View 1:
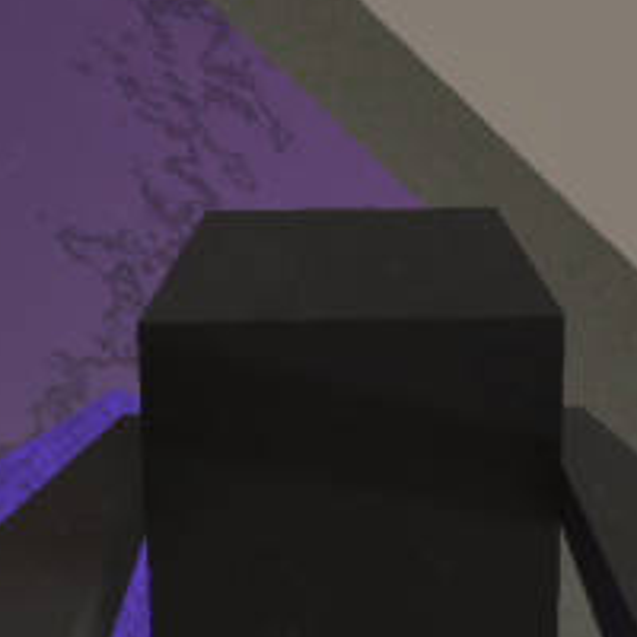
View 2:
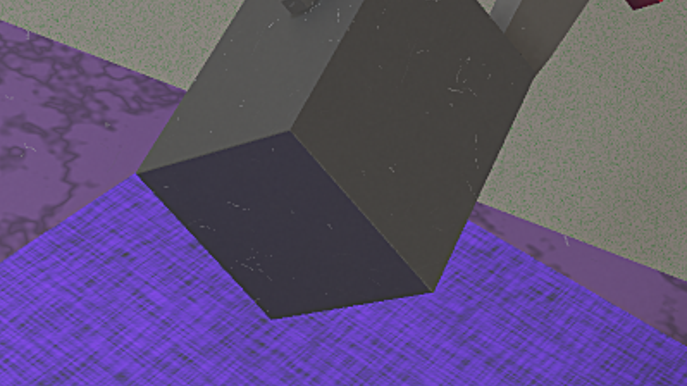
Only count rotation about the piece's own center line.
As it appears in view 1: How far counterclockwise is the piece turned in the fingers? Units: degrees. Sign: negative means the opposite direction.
0

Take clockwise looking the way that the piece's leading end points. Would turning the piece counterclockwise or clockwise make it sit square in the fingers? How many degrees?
0 deg
